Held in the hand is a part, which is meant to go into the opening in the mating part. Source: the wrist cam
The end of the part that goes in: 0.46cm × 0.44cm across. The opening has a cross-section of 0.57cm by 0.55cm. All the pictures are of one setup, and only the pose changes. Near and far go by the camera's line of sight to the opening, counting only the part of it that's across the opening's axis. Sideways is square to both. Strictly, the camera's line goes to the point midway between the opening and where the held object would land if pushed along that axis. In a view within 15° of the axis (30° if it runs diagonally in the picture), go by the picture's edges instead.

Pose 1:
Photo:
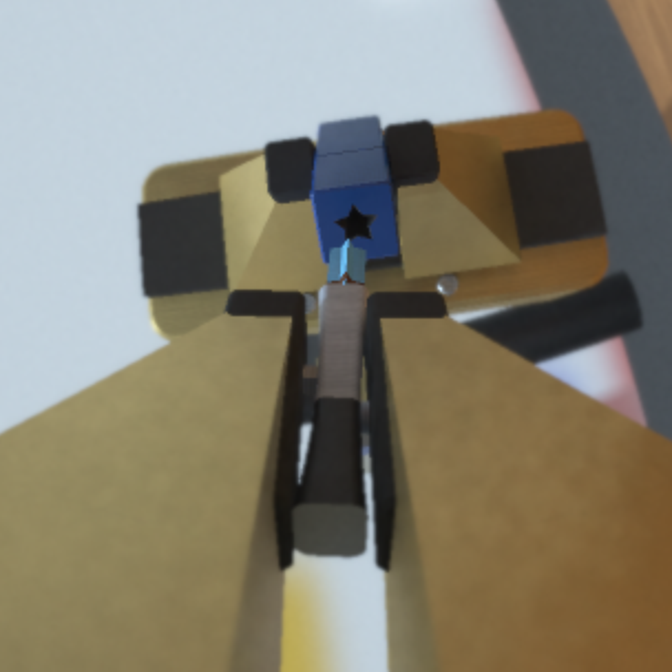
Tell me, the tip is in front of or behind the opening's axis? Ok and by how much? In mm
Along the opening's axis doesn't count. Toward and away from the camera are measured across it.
behind, 1 mm
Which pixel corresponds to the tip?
(347, 253)
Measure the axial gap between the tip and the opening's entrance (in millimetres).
8 mm

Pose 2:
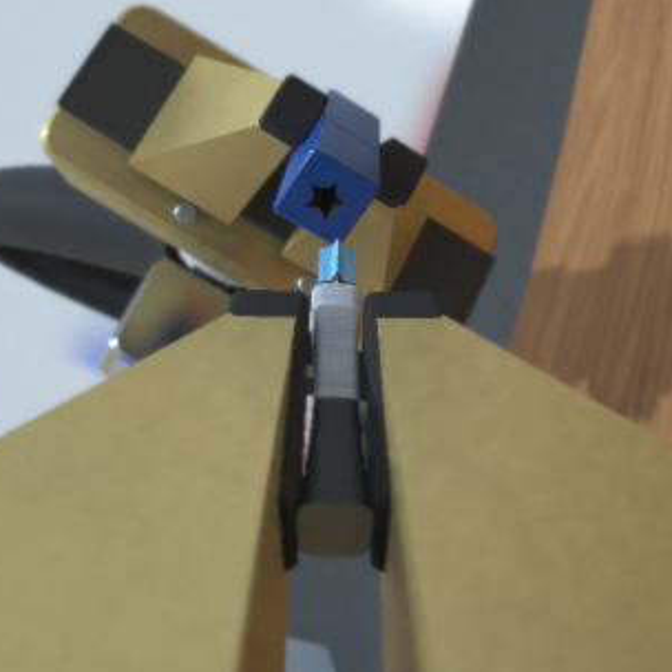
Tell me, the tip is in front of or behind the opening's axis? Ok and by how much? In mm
behind, 3 mm
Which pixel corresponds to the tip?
(336, 254)
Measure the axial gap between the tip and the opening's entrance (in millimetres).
10 mm

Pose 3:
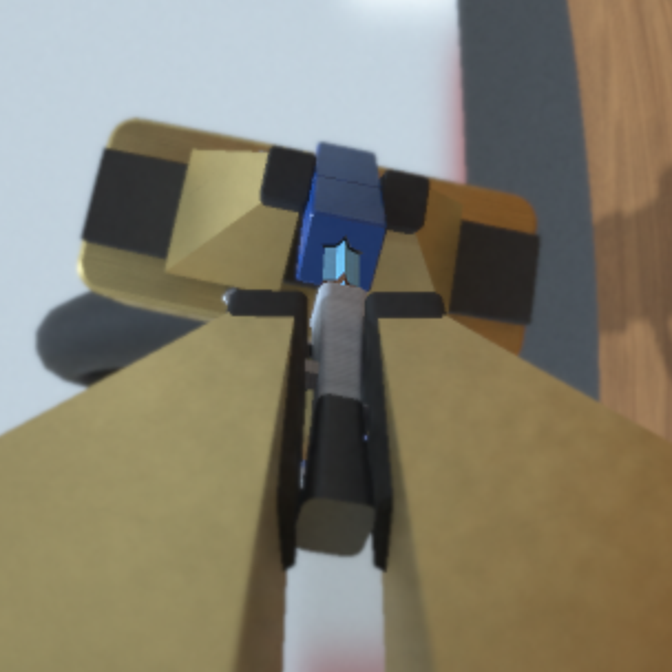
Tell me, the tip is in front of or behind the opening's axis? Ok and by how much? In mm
in front, 5 mm
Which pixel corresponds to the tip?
(340, 255)
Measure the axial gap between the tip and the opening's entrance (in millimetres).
9 mm

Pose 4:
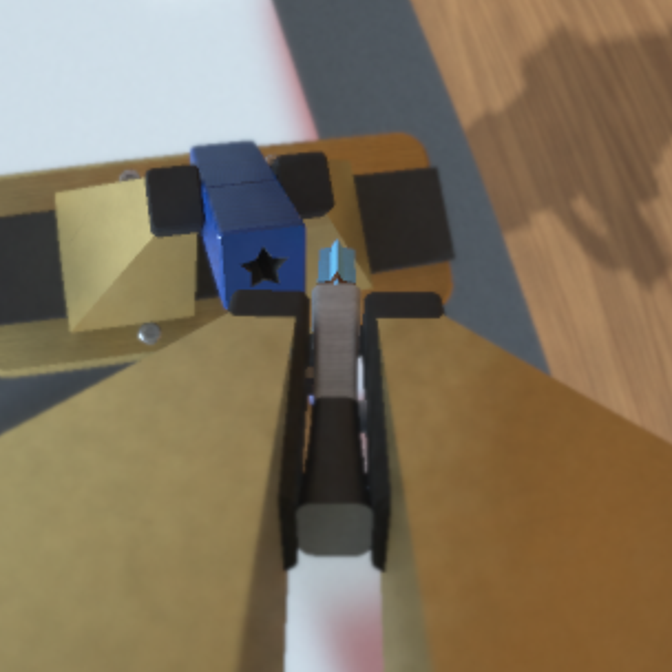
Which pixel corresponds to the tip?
(337, 254)
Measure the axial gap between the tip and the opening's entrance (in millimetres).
1 mm

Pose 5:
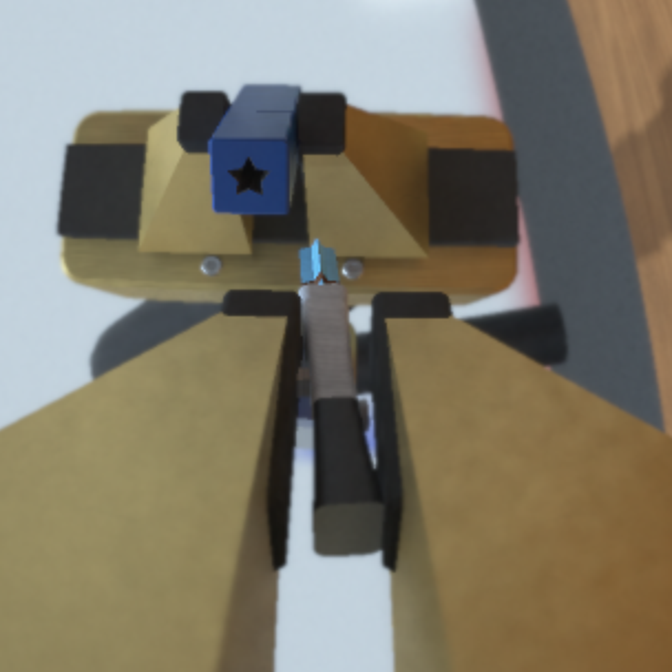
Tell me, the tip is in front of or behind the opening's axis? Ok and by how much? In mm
behind, 4 mm
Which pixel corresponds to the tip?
(317, 253)
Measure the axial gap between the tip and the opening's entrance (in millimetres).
11 mm

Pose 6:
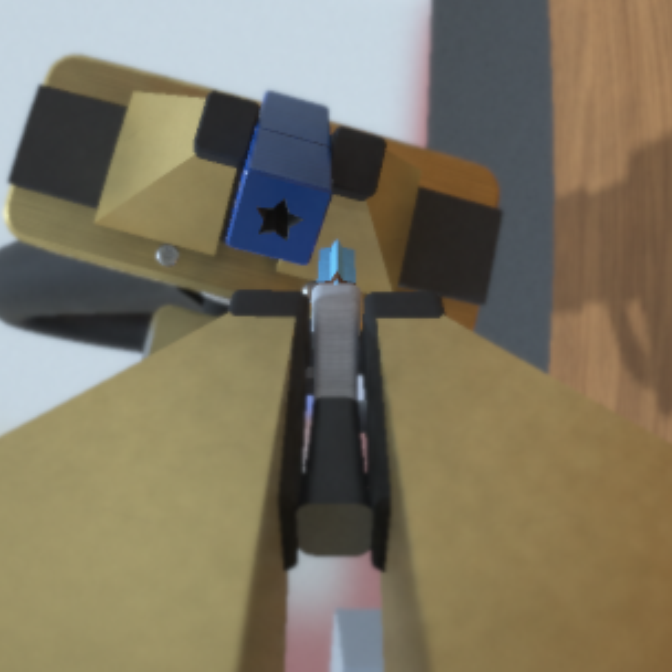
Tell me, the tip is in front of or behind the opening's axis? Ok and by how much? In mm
behind, 5 mm
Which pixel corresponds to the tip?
(337, 254)
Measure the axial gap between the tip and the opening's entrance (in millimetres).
0 mm

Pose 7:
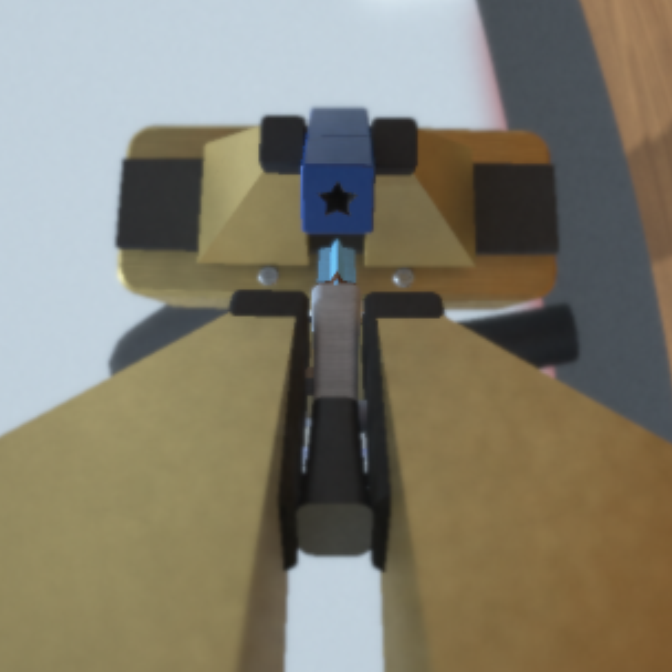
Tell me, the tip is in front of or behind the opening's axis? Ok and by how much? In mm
0 mm
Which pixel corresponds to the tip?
(337, 254)
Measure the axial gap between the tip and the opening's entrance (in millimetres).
18 mm

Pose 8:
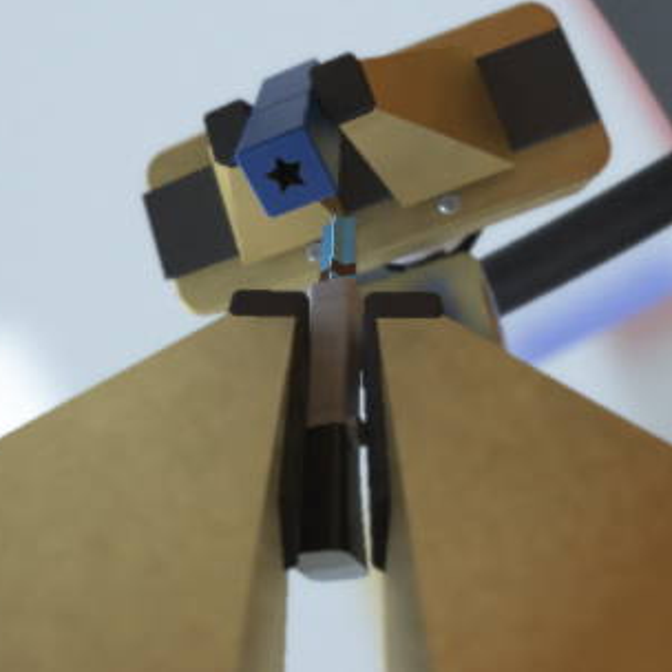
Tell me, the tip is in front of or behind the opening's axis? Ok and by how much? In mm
behind, 1 mm
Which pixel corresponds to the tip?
(341, 225)
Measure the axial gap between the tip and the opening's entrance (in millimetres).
12 mm
